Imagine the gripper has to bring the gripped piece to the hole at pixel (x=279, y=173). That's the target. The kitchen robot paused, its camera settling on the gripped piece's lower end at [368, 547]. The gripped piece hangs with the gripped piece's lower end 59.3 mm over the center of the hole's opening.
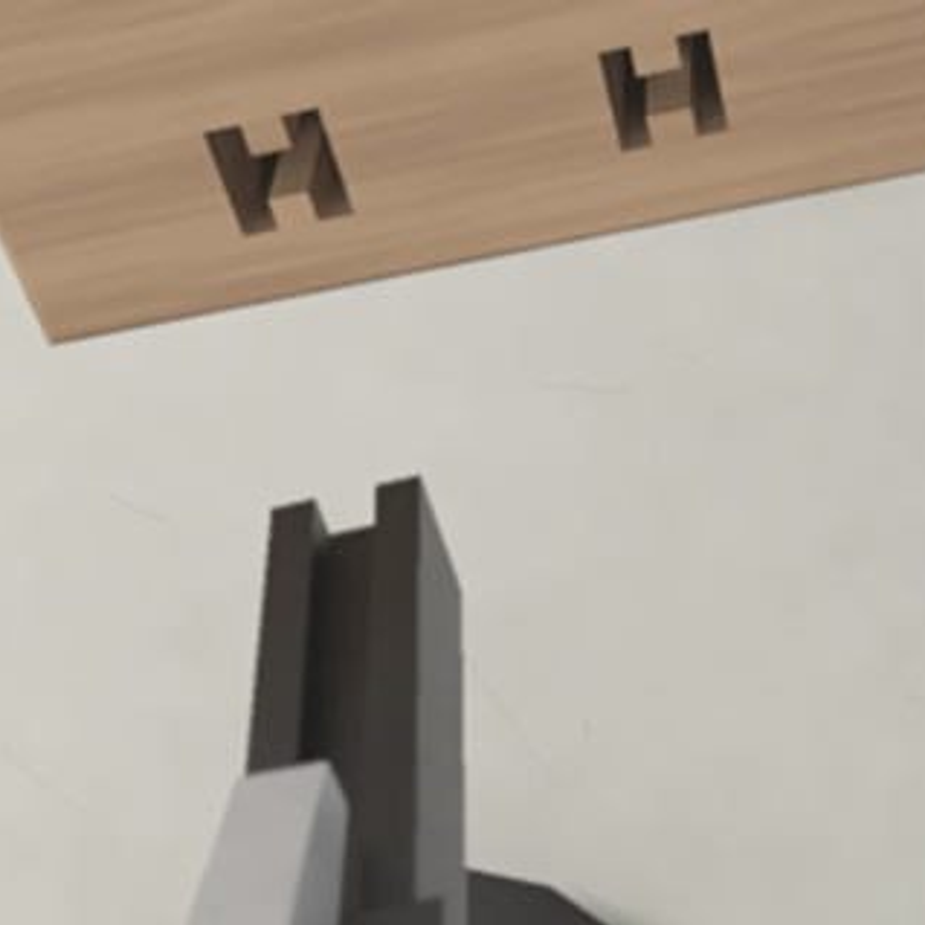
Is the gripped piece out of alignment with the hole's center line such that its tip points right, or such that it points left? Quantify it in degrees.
4° left
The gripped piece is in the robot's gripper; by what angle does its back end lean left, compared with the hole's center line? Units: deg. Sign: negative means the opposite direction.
-4
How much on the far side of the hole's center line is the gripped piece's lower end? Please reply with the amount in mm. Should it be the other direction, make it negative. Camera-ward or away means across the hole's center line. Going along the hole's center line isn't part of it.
-7.6
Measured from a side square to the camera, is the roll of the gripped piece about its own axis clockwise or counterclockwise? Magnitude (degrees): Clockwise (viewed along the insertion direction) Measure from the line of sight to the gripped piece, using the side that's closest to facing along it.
19° counterclockwise
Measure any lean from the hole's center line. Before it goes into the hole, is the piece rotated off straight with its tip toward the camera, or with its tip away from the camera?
It's rotated with its tip away from the camera.
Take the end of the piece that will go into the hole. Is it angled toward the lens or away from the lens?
Away from the lens
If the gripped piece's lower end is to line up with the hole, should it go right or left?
left
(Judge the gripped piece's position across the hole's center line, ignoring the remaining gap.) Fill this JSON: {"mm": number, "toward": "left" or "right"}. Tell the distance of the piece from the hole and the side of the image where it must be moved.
{"mm": 13.2, "toward": "left"}
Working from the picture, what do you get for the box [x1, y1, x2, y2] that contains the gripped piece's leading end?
[276, 473, 458, 616]
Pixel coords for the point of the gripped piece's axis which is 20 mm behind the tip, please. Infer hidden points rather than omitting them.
[360, 742]
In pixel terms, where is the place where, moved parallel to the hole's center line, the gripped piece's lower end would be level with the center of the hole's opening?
[434, 136]
